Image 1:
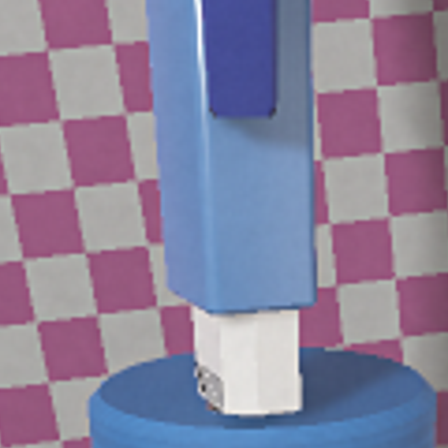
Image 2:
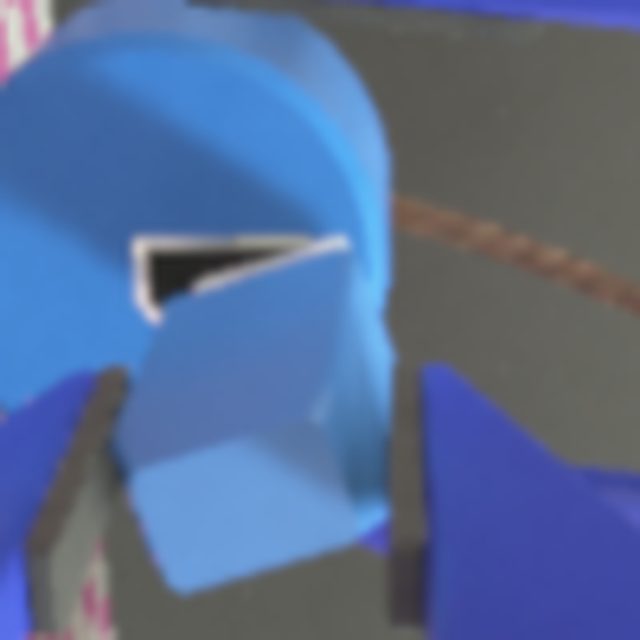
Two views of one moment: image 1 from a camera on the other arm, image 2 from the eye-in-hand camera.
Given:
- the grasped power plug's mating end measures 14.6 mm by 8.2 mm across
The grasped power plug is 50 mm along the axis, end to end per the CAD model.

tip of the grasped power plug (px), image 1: [244, 400]
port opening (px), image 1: [248, 396]
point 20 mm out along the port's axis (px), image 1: [240, 225]
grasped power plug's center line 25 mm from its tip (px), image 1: [233, 172]
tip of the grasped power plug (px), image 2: [285, 298]
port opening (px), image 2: [225, 290]
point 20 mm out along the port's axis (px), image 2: [205, 357]
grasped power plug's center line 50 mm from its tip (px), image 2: [244, 506]
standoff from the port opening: 1.1 mm
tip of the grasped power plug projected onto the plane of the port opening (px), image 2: [285, 294]
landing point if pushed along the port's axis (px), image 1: [245, 409]
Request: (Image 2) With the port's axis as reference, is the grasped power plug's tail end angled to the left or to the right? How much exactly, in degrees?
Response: 0 degrees
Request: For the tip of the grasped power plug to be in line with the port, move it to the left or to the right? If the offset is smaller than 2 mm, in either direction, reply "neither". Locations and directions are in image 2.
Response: left
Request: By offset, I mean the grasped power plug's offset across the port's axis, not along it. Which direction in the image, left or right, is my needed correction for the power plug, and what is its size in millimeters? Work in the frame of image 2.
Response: Left, 5.6 mm
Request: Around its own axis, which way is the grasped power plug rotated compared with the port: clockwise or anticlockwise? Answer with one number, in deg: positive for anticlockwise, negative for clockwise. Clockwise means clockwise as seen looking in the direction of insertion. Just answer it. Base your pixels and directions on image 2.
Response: 17
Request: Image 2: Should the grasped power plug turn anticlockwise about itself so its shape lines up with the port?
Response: no
